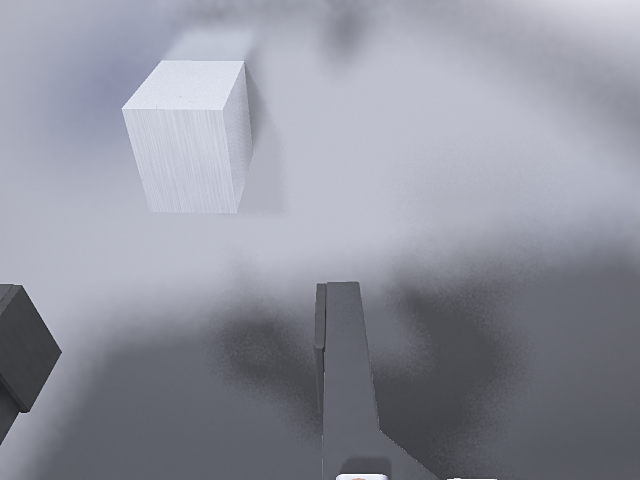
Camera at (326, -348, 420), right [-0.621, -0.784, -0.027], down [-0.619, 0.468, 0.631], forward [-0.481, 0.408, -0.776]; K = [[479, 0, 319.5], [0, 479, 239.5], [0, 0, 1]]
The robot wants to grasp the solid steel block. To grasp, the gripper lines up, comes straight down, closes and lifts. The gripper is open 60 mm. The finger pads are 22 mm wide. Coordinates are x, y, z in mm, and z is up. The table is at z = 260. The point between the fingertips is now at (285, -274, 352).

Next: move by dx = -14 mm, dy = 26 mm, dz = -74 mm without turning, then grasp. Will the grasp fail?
Yes.

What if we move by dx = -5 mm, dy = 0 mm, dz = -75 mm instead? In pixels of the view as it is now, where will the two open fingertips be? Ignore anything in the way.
(160, 162) and (334, 159)

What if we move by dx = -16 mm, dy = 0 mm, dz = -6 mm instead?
(114, 335) and (360, 334)

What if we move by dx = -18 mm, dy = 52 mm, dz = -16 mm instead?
(28, 381) and (222, 382)
